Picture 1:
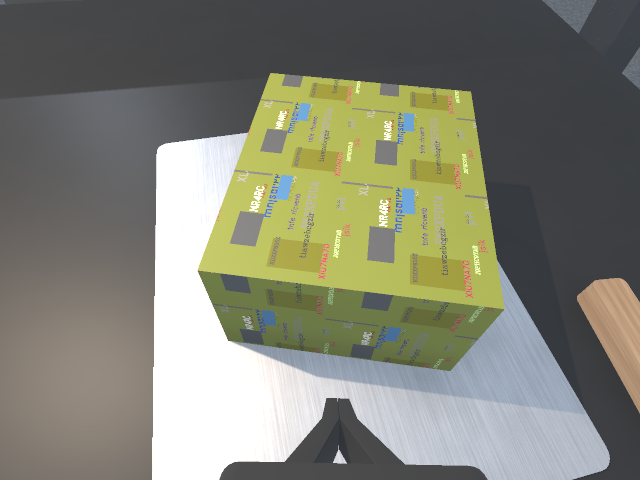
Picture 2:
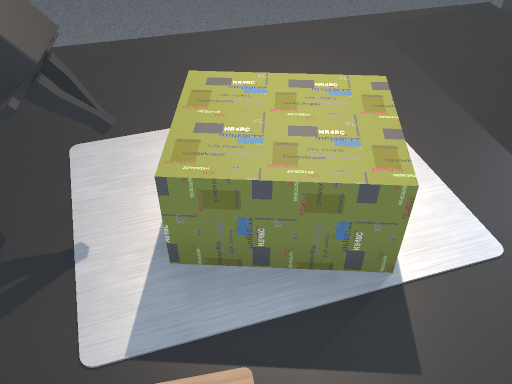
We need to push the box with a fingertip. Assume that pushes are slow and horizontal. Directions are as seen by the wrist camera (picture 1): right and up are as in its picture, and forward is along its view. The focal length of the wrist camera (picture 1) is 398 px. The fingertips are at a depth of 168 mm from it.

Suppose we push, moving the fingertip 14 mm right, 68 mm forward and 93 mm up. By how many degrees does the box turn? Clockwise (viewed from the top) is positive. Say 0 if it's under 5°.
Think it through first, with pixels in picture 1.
The push goes from (337, 412) to (356, 206).
In picture 1, it goes mostly up.
The center of mass is at (354, 211). Projected to the push's height, it's at (358, 177).
The push's line passes through the center of mass.
Pushing up, through the center of mass, slides it with almost no turn.
Answer: 0

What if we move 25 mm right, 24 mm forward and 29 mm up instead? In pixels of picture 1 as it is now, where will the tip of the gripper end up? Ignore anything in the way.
(388, 331)

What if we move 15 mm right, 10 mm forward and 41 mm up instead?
(368, 311)

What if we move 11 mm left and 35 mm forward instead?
(313, 383)

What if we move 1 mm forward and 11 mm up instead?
(337, 385)

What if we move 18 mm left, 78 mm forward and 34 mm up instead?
(302, 302)

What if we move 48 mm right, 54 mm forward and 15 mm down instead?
(419, 397)
